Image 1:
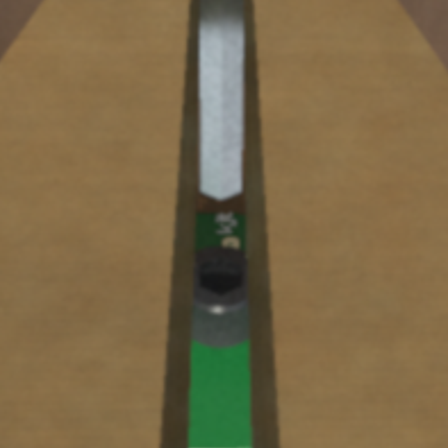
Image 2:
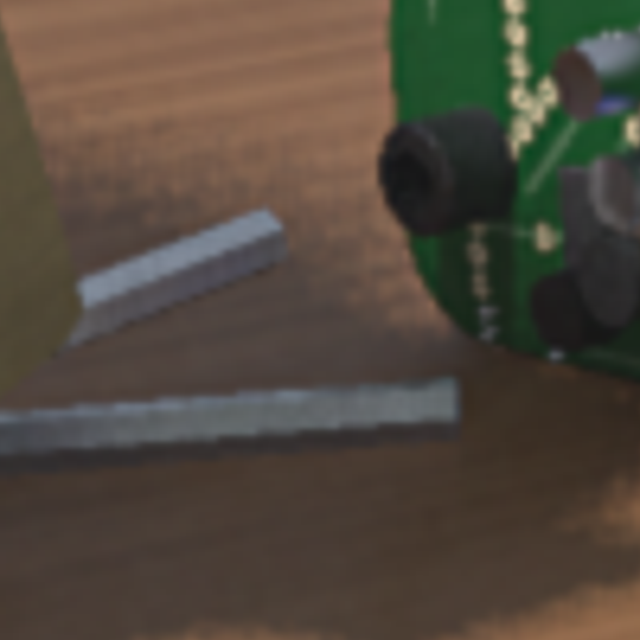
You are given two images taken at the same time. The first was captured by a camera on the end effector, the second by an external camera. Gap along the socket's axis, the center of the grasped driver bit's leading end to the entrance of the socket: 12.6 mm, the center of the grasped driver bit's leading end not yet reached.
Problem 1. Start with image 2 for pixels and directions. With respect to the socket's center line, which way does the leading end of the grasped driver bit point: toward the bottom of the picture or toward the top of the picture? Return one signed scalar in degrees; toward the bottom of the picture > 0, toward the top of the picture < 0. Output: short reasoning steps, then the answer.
Leading end at (272, 237)
10 mm back along its center line: (159, 282)
If it were straight, that would be at (157, 268)
The difference has a component of 14.5 px toward the bottom of the picture
At about 14.46 px/mm, that's 14.5 / 14.46 = 1.0 mm
Its rear end leans asin(1.0 / 10) = 6° that way, so its leading end points toward the top of the picture
Answer: -6

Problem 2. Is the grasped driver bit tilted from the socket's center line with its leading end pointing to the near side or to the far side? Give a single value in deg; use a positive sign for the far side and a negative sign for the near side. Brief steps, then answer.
Leading end at (272, 237)
10 mm back along its center line: (159, 282)
If it were straight, that would be at (157, 268)
The difference has a component of 2.5 px to the far side
At about 8.26 px/mm, that's 2.5 / 8.26 = 0.3 mm
Its rear end leans asin(0.3 / 10) = 2° that way, so its leading end points to the near side
Answer: -2

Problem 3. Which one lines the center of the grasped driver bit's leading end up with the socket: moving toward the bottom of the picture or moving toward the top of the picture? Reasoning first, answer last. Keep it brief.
Leading end at (272, 237), socket at (411, 181)
Gap along the axis ≈ 12.6 mm
Pushed straight in, it lands at (413, 199)
Its miss has a component of 17.7 px toward the bottom of the picture
Scale that way ≈ 13.99 px/mm
Offset = 17.7 / 13.99 = 1.3 mm
Answer: up

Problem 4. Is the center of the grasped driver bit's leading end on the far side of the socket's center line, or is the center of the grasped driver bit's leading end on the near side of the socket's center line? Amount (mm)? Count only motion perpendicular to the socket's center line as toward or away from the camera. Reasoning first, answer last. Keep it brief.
Image 2: leading end at (272, 237), socket at (411, 181)
Image 1: leading end at (221, 185), socket at (220, 275)
Let g be the gap along the axis, d the offset away from image 2's camera, and s the offset downward in image 2
s ≈ 1.3 mm
In image 2 it looks 10.3 mm out along the axis: 0.8 g + 0.59 d = 10.3
In image 1 it looks 0.0 mm across the axis (right is positive): 0.96 d - 0.29 s = 0.0
Solving: g = 12.6 mm, d = 0.4 mm
Answer: far side, 0.4 mm

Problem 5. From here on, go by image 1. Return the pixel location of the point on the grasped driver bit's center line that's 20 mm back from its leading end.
(221, 25)

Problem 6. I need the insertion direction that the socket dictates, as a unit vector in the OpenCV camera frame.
[-0.02, 0.74, 0.67]

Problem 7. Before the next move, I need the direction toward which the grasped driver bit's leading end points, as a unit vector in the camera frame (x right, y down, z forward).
[-0.02, 0.81, 0.59]

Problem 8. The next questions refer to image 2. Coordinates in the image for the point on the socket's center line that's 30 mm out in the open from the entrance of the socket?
(67, 273)

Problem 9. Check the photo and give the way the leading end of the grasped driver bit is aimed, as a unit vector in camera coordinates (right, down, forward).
[0.69, -0.27, 0.67]

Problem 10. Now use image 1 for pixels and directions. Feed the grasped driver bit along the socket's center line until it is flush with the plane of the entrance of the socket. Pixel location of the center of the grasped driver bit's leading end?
(220, 265)

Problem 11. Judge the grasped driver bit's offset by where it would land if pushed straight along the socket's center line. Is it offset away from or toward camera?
Away

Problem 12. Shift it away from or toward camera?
Toward
